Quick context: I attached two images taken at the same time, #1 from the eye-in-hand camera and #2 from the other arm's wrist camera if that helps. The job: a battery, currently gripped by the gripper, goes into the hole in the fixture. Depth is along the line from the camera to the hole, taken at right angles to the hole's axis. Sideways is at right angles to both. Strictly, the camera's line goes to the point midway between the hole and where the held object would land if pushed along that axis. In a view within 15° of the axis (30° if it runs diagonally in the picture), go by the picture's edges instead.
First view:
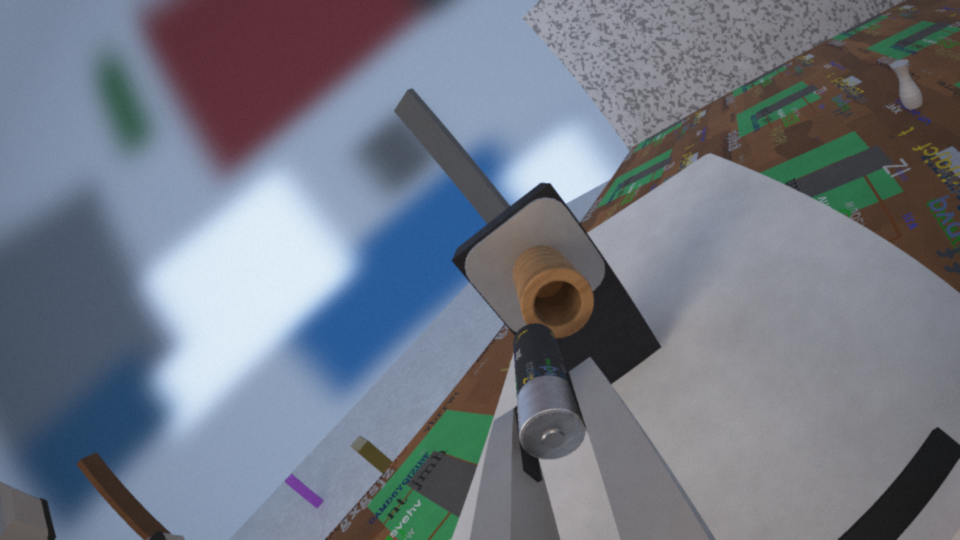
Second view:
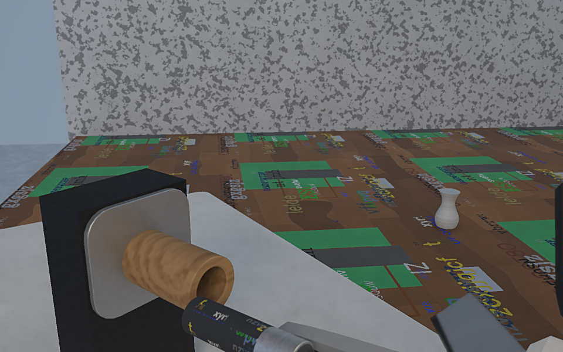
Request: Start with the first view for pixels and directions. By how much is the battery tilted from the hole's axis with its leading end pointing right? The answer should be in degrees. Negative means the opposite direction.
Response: 1
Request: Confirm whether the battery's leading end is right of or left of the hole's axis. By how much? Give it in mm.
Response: Left, 12.2 mm
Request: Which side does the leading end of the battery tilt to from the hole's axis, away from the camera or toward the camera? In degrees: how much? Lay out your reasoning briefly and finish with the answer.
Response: If it were straight, the battery would be seen about 27° from end-on
It's seen about 25° from end-on
Its rear end leans 27 - 25 = 2° toward the camera, so its leading end points away from the camera
So: Away, 2°
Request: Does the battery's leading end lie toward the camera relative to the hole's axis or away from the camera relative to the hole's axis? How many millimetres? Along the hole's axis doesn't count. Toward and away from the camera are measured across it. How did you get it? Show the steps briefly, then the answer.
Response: The first view: leading end at (534, 342), hole at (558, 304)
The second view: leading end at (195, 314), hole at (212, 286)
Let g be the gap along the axis, d the offset away from the first view's camera, and s the offset to the right in the first view
s ≈ -12.2 mm
In the first view it looks 7.4 mm out along the axis: 0.38 g + 0.92 d + 0.12 s = 7.4
In the second view it looks -1.6 mm out along the axis: 0.77 g + 0.25 d + 0.59 s = -1.6
Solving: g = 4.8 mm, d = 7.7 mm
So: Away, 7.7 mm
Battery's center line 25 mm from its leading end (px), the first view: (541, 379)
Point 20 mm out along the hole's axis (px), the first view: (570, 328)
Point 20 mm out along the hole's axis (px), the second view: (250, 303)
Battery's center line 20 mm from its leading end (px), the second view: (233, 332)
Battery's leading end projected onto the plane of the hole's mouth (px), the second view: (187, 310)
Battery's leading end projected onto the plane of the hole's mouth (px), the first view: (532, 336)
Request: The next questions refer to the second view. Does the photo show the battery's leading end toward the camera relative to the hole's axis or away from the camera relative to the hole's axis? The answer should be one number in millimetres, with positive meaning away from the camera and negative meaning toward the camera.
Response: -7.7
